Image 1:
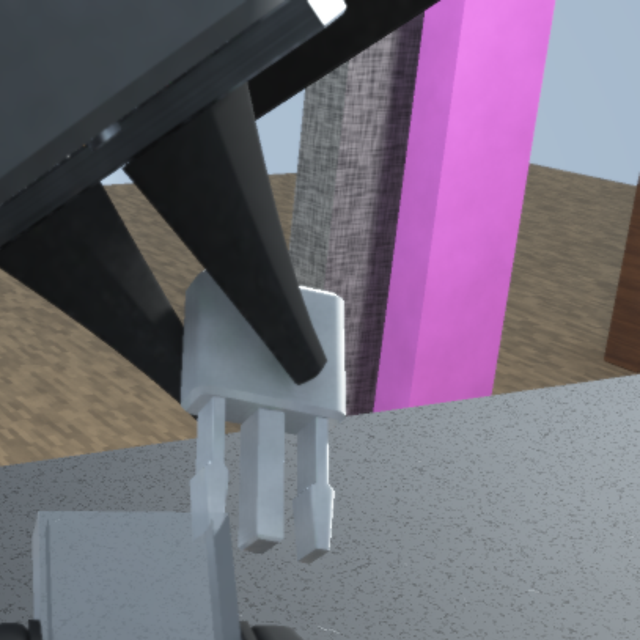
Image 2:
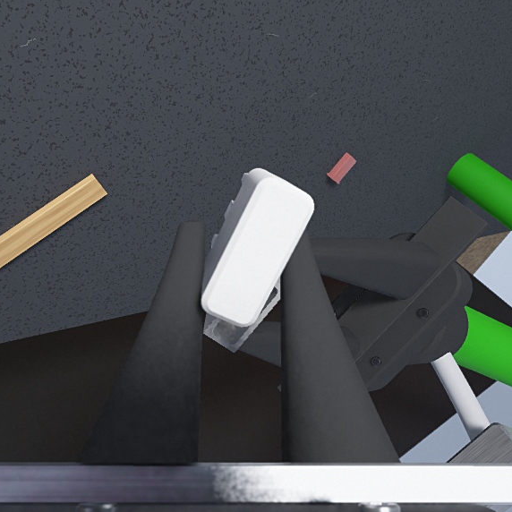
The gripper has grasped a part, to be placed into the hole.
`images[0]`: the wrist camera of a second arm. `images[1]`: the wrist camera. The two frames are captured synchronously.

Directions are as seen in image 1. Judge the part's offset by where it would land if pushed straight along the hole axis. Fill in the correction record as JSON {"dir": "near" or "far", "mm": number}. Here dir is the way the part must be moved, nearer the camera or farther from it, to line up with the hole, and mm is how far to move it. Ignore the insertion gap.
{"dir": "near", "mm": 22.8}

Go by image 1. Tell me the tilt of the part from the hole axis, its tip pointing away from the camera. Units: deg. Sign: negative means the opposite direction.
-1

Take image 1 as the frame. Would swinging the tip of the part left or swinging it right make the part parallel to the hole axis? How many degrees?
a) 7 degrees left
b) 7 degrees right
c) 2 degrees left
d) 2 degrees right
b

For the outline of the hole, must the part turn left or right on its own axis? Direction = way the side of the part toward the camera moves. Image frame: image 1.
left

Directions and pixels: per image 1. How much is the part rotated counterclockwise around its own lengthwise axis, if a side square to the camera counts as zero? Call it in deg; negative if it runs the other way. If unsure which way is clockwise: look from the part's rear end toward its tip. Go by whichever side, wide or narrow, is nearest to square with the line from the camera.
+23

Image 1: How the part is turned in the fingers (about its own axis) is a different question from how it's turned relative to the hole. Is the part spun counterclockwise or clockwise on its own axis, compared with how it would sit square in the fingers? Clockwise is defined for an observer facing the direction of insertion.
clockwise

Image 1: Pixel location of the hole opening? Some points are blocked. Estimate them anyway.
(127, 526)

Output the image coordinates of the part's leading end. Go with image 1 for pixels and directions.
(260, 546)

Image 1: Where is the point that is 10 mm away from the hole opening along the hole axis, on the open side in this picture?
(123, 457)

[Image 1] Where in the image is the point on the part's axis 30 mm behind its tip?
(263, 369)

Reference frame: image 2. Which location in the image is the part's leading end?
(240, 213)

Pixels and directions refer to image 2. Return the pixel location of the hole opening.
(244, 311)

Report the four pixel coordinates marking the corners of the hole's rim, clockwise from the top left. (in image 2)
(257, 274), (280, 290), (233, 346), (210, 332)

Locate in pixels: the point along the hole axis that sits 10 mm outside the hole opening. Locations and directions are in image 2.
(244, 328)

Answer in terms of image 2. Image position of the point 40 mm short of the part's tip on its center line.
(254, 250)

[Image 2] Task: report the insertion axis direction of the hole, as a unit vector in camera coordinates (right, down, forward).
[-0.02, -0.36, 0.93]

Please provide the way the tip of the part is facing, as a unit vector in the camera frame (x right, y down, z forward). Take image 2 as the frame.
[-0.09, -0.28, 0.96]

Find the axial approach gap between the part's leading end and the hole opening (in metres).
0.0035 m

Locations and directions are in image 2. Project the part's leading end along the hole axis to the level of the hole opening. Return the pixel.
(240, 209)

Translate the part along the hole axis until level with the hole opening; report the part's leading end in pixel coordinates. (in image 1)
(263, 569)

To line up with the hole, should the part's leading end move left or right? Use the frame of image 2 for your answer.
right

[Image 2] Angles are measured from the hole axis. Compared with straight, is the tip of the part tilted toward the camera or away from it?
The tip is tilted 5° away from the camera.

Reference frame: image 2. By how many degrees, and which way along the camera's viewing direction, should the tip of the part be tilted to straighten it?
5° toward the camera
